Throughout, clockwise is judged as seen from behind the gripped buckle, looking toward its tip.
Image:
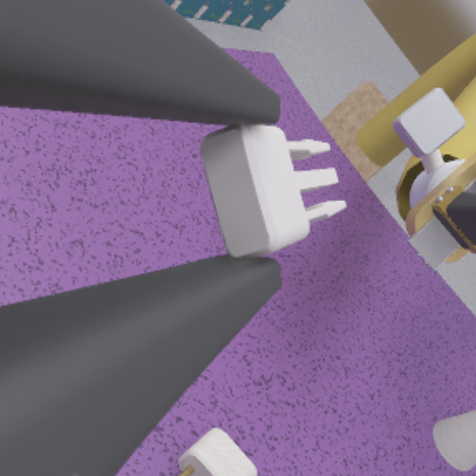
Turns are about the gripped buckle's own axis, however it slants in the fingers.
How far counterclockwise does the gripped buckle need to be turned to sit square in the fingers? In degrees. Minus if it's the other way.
-17
